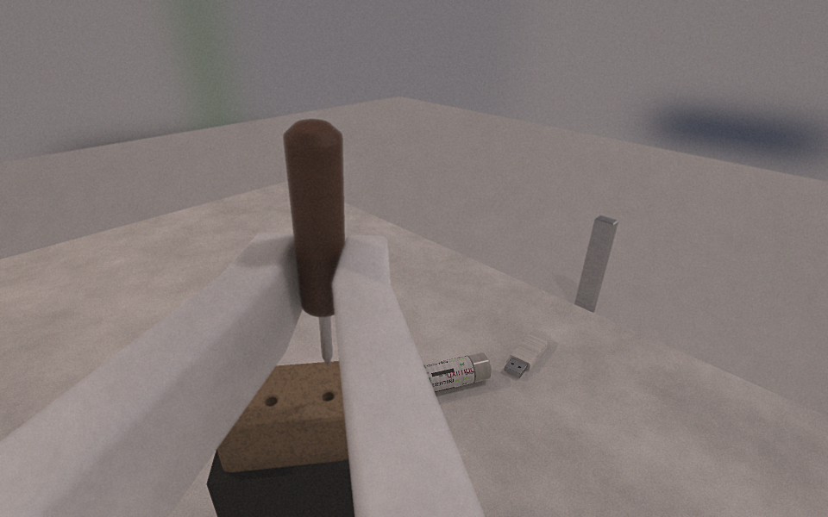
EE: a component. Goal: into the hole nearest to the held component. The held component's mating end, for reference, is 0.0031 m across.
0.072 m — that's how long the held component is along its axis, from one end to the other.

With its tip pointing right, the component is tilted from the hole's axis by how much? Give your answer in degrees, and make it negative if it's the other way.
-1
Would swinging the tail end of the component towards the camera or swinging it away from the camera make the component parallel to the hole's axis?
away
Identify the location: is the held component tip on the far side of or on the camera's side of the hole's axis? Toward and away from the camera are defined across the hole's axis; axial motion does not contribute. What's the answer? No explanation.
camera's side
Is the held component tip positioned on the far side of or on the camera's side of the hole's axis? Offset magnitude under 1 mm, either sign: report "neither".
camera's side
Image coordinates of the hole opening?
(328, 395)
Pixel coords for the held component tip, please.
(327, 365)
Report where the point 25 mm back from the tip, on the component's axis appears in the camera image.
(323, 303)
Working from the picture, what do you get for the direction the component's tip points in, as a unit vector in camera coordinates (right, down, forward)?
[-0.07, 0.79, 0.61]
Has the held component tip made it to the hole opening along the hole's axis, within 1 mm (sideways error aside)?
no
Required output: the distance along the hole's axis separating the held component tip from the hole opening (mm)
15.6
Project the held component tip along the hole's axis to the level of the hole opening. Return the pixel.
(331, 403)
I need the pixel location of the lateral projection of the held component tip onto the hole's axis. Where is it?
(324, 357)
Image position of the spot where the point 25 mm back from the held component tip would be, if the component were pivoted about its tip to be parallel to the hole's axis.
(320, 294)
